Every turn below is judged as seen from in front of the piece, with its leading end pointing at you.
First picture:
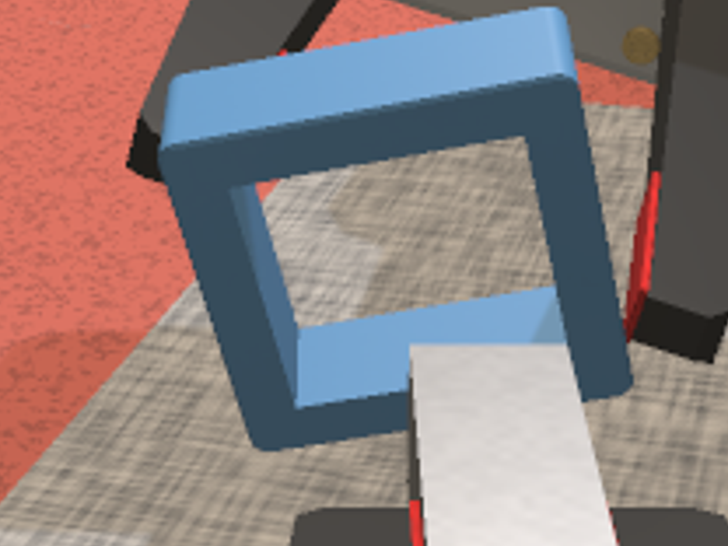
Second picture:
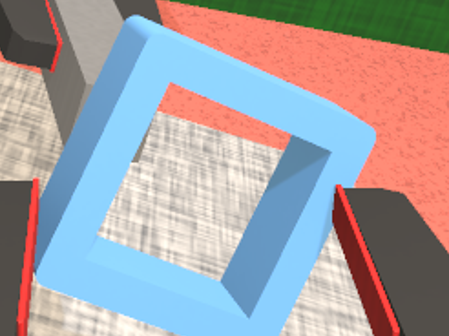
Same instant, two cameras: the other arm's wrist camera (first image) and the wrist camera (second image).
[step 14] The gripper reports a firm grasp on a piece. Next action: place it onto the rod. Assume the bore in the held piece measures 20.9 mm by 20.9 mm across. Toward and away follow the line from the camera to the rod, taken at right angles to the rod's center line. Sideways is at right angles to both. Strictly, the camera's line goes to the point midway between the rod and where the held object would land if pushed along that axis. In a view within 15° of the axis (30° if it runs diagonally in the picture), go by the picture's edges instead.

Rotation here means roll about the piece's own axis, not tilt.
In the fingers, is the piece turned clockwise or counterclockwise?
Counterclockwise
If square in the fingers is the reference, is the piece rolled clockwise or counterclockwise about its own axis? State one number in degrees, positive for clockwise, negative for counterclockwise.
-25
